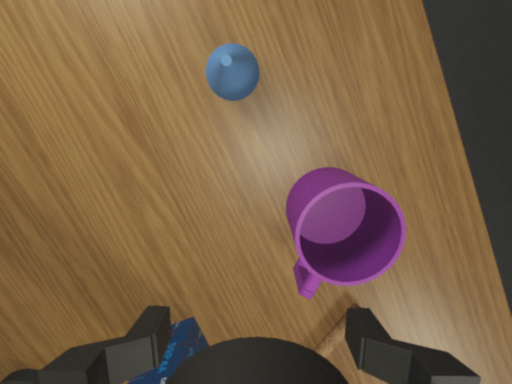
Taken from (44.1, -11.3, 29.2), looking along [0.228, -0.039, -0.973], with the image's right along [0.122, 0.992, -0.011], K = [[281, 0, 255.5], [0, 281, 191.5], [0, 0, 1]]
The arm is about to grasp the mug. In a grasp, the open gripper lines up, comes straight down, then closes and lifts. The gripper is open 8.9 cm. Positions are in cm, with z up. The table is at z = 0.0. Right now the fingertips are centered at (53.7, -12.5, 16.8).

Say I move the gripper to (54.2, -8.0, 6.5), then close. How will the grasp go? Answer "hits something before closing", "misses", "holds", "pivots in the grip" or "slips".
holds

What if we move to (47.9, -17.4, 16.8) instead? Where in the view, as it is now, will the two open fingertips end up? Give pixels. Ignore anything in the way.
(44, 224) and (233, 226)

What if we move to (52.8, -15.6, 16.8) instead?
(108, 310) and (283, 312)

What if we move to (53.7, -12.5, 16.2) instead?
(174, 312) and (341, 314)

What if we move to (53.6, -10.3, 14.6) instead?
(219, 289) and (373, 291)
